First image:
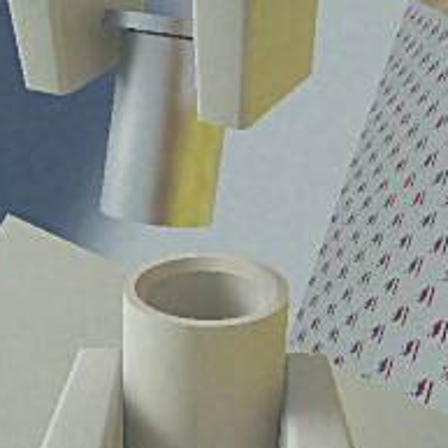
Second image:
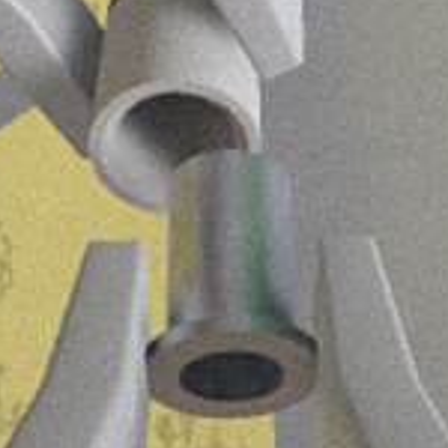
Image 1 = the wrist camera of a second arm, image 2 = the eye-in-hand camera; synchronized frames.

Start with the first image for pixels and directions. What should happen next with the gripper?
Tilt the held bushing's back end 7° left and 12° towards the camera, pivoting on its tip. Shift the held bushing 7.1 mm right and 2.2 mm towards the camera. Then slide it straight in.
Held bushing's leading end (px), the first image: [156, 215]
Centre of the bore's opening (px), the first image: [206, 286]
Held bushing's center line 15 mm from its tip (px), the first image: [170, 107]
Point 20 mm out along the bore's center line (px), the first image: [210, 150]
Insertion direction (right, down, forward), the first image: [-0.05, 0.93, 0.36]
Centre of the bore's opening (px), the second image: [175, 150]
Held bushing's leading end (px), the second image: [229, 186]
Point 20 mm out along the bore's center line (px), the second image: [169, 253]
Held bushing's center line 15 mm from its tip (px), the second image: [230, 288]
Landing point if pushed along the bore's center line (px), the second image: [229, 139]
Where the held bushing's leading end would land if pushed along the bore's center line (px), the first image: [155, 278]

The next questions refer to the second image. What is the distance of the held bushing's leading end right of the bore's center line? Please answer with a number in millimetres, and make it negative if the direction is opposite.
7.2

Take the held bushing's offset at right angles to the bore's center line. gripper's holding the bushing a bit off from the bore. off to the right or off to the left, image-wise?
to the right

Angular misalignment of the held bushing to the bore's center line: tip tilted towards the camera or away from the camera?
Towards

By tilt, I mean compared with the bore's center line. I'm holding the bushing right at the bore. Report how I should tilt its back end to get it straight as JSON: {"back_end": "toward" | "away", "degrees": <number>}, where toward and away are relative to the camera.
{"back_end": "toward", "degrees": 14}
